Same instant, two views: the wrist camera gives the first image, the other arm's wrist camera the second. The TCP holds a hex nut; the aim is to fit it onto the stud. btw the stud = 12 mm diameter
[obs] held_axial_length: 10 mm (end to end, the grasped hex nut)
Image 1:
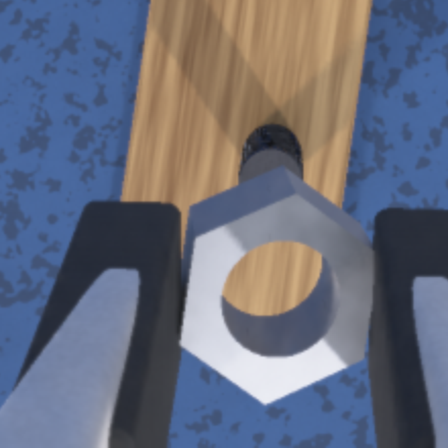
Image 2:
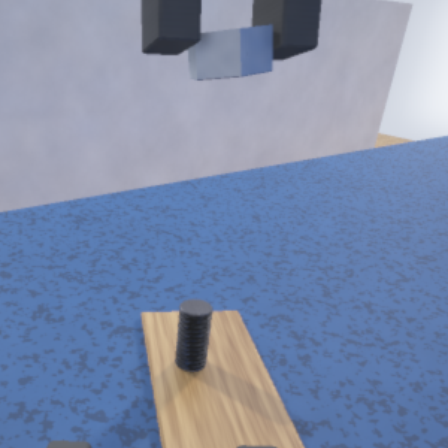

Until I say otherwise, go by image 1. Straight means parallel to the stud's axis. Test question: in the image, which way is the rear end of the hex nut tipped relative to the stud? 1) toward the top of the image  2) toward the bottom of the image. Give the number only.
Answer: 2
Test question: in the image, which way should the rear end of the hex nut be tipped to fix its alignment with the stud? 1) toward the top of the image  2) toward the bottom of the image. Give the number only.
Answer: 1
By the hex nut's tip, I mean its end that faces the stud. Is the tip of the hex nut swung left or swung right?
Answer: It's swung left.
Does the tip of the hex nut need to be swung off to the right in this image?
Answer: Yes.
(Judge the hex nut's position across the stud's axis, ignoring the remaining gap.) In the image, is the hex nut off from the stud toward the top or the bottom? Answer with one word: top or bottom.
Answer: top
